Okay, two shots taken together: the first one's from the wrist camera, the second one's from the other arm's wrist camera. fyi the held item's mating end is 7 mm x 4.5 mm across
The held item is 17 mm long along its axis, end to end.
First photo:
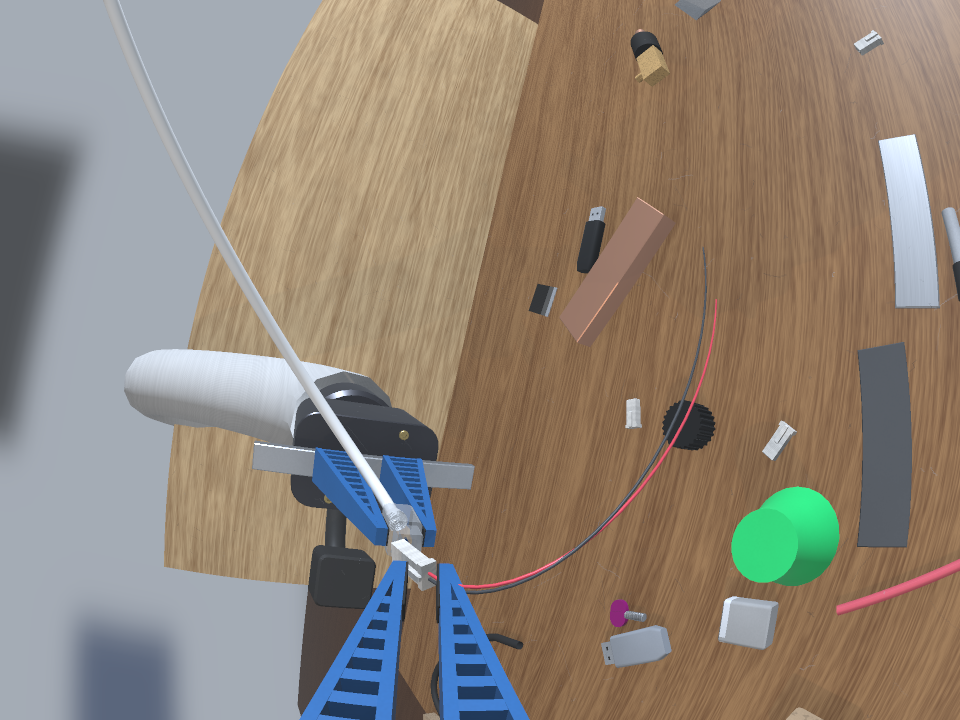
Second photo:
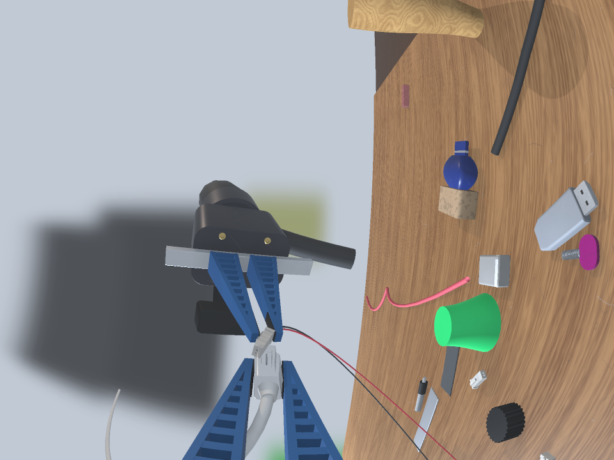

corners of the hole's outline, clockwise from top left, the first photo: (402, 539), (417, 539), (414, 559), (400, 559)
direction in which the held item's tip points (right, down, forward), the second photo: [-0.23, 0.17, -0.96]
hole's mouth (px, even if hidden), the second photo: (266, 354)
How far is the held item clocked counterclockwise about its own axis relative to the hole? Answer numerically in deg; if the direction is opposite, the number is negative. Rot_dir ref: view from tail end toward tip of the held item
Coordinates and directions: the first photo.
12
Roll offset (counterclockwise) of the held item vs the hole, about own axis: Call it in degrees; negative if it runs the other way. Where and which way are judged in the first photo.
12
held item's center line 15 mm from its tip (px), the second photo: (267, 336)
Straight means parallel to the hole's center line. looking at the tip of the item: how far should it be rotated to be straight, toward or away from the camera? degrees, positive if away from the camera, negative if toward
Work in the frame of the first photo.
+11°
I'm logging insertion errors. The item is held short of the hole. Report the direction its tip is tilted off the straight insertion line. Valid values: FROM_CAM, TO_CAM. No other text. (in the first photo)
TO_CAM
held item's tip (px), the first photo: (397, 550)
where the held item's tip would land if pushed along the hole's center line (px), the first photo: (395, 545)
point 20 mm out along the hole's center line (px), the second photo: (265, 332)
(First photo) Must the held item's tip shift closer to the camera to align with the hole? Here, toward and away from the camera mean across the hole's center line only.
no
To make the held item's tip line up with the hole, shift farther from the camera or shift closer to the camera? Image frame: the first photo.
farther
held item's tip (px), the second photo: (256, 351)
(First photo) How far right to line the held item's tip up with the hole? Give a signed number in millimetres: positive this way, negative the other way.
3
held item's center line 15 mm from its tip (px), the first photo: (425, 573)
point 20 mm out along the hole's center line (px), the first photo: (422, 580)
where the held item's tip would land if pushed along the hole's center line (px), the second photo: (256, 356)
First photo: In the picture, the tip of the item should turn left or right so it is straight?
right
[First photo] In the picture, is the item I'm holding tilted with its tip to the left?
Yes
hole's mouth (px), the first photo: (408, 549)
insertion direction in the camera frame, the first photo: [-0.33, -0.05, 0.94]
